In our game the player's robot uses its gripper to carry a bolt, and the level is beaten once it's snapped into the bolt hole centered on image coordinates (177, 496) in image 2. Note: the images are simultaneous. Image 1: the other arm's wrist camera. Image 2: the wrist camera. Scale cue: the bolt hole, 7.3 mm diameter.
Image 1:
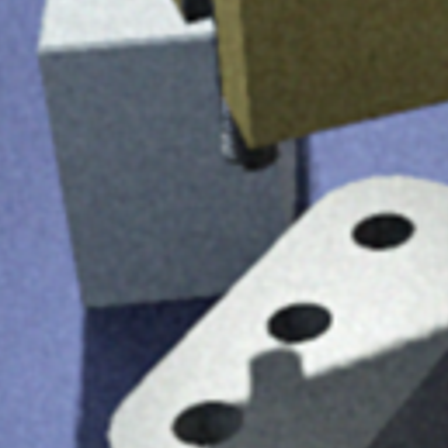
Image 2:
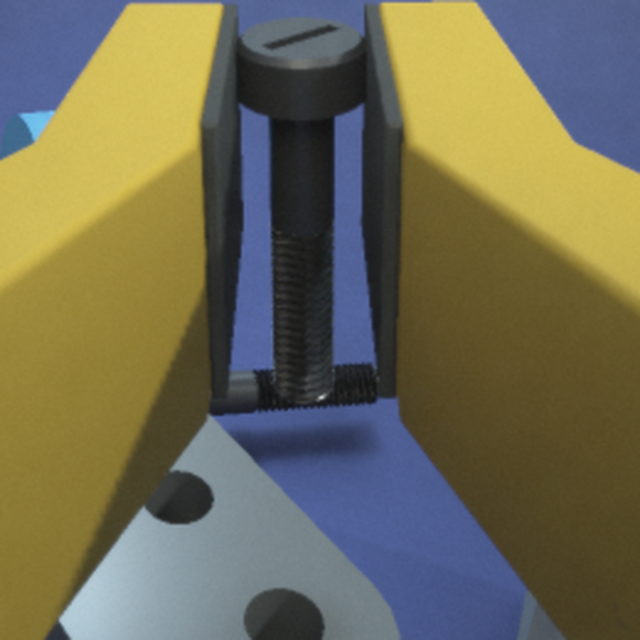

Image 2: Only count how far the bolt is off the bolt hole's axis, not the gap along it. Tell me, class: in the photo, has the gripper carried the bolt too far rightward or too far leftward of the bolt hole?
It has carried it too far rightward.
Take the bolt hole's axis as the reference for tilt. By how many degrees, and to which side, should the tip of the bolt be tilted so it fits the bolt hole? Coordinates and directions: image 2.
7.4° to the left
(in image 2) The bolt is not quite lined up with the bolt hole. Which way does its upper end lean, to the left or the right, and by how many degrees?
To the left, 7.4°
